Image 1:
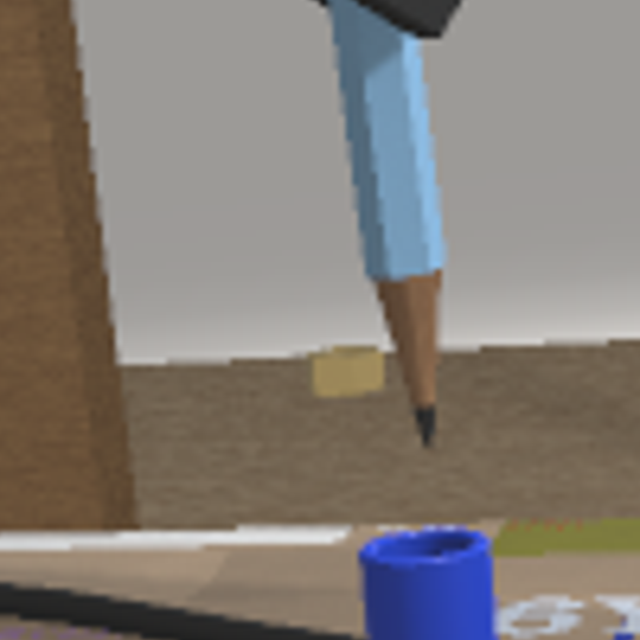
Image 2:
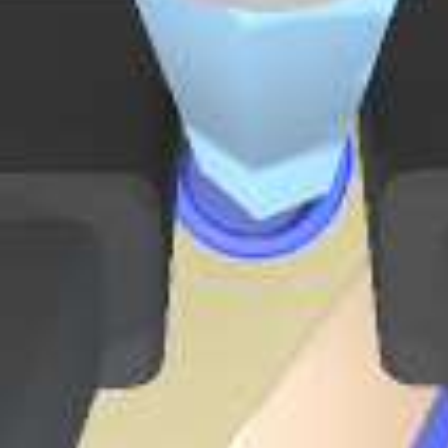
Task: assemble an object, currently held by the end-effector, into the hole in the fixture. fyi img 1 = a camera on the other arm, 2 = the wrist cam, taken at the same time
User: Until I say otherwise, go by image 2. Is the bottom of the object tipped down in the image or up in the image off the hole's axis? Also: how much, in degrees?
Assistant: Down, 3°
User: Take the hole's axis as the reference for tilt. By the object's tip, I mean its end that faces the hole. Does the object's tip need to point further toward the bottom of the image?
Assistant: No
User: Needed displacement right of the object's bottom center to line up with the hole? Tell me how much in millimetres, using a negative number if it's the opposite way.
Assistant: -0.9
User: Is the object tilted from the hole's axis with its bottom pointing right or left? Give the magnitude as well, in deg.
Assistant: Right, 1°
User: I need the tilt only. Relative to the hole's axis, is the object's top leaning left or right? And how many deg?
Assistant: Left, 1°
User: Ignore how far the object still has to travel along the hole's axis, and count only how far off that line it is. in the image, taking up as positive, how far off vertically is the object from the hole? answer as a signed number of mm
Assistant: -1.7 mm
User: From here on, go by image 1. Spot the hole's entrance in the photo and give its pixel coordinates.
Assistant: [423, 544]
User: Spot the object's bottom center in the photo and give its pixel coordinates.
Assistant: [428, 446]
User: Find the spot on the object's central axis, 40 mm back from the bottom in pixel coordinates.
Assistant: [379, 69]
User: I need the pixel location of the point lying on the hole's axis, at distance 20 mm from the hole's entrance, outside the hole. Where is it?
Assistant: [408, 362]
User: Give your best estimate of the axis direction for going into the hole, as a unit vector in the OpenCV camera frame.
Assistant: [0.10, 0.95, 0.31]
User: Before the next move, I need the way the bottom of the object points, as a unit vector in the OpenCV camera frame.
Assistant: [0.14, 0.93, 0.34]
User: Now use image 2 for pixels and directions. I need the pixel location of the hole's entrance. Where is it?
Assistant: [255, 153]
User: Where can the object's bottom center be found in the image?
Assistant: [270, 172]
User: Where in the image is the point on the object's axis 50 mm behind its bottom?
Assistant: [270, 61]
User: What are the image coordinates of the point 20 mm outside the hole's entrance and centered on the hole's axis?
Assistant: [260, 137]
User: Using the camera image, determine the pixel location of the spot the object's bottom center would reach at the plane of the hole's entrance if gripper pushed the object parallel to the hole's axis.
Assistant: [267, 178]
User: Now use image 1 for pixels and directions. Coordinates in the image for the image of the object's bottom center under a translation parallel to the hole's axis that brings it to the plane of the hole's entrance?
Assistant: [436, 540]
